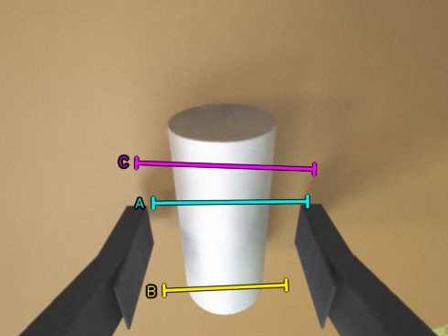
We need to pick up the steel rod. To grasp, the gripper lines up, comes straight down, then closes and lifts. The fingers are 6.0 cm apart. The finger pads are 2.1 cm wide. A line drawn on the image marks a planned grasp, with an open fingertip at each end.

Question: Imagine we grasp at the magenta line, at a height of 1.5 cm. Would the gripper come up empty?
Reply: No.
